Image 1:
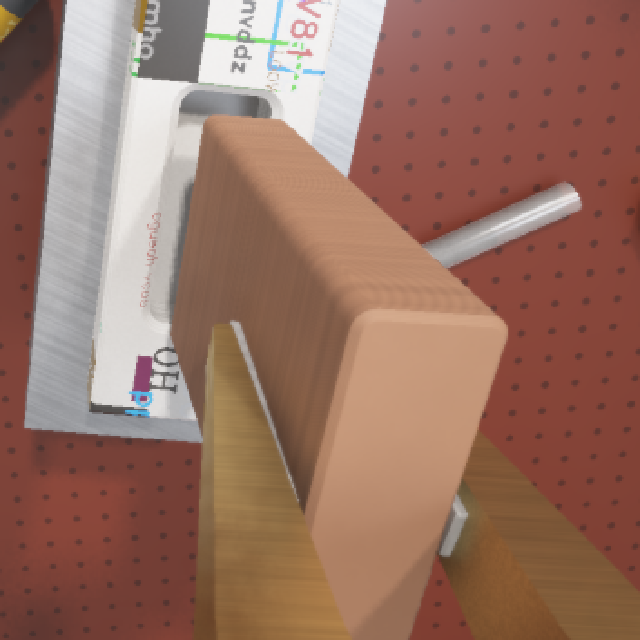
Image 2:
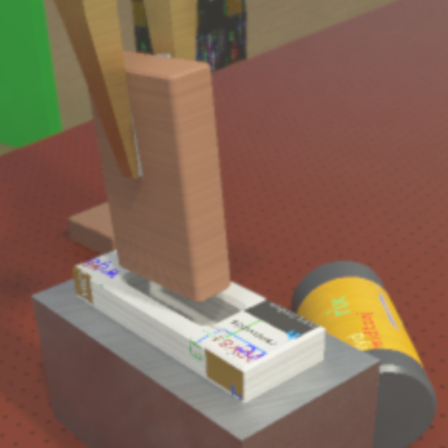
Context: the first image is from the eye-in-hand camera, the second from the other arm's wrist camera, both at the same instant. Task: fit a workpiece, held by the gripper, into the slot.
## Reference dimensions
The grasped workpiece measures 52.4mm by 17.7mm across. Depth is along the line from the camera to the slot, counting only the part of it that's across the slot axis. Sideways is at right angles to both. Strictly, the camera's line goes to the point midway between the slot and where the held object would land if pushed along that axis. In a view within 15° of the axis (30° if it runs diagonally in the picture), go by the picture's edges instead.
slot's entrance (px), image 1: [210, 217]
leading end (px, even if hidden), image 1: [226, 235]
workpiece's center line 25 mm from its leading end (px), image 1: [256, 289]
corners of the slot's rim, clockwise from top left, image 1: [184, 90], [277, 99], [233, 332], [149, 325]
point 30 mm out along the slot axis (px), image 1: [239, 270]
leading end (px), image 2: [172, 276]
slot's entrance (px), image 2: [180, 291]
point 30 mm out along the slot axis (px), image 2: [175, 222]
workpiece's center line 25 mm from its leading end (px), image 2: [164, 218]
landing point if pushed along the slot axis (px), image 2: [173, 292]
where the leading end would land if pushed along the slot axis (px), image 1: [219, 224]
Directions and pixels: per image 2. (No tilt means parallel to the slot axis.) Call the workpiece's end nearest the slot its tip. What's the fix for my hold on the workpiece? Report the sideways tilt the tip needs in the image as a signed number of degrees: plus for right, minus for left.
-3°
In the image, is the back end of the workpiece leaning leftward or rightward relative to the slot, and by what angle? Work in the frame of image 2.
Leftward, 3°
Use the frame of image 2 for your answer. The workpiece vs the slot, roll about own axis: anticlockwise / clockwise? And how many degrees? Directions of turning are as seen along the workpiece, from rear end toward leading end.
1° anticlockwise
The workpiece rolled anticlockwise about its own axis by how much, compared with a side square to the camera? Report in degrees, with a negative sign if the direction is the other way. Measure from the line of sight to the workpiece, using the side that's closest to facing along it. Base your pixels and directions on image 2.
35
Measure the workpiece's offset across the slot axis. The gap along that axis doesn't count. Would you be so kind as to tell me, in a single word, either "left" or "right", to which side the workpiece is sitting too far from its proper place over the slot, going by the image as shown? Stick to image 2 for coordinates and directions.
left
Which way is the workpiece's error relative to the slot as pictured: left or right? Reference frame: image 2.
Left
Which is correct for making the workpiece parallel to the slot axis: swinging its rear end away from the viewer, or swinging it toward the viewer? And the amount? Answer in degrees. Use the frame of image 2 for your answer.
1° toward
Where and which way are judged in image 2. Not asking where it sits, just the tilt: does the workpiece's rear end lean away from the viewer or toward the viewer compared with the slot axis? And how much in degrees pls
1° away
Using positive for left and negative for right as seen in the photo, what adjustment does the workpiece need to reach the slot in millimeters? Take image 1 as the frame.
+1 mm
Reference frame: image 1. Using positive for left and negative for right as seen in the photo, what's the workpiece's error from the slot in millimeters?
-1 mm
